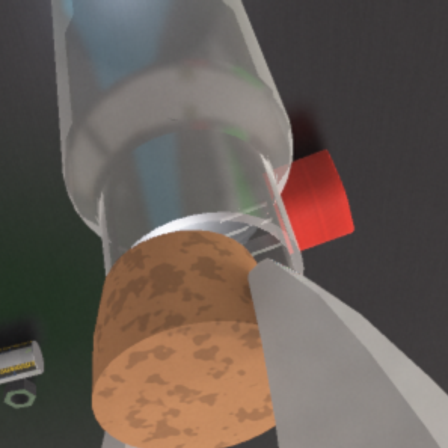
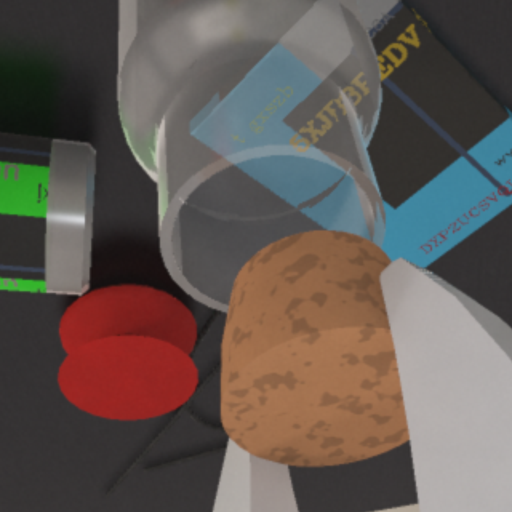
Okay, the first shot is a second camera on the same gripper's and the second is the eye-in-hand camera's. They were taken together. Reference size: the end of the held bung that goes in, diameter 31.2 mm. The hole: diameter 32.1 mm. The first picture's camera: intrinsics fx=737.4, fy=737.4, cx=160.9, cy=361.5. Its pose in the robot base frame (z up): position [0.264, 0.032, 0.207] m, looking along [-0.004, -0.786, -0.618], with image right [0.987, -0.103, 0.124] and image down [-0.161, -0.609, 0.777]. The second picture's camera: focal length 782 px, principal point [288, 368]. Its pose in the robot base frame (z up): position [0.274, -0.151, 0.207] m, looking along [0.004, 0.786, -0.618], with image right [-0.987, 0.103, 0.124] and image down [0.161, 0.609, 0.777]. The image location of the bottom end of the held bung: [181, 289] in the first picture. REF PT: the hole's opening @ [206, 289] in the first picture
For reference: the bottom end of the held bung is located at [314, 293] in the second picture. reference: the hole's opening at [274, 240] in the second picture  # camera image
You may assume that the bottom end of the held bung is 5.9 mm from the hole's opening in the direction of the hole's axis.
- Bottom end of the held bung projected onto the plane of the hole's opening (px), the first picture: [176, 265]

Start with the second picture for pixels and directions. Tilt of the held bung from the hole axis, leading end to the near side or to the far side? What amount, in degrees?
0°
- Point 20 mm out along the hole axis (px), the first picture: [226, 376]

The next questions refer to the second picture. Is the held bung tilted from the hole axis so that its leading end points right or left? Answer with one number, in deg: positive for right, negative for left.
0

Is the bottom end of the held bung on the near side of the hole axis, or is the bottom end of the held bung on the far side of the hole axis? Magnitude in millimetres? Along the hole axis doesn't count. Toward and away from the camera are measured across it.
7.3 mm to the far side
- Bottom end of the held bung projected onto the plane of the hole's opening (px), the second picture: [308, 267]
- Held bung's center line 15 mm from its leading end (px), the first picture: [194, 358]
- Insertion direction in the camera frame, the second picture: [-0.12, -0.78, 0.62]
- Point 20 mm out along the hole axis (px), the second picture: [290, 335]

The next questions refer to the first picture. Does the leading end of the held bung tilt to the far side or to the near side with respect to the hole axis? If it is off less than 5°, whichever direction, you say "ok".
ok

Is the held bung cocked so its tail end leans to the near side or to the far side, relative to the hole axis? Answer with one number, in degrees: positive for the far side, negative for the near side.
0
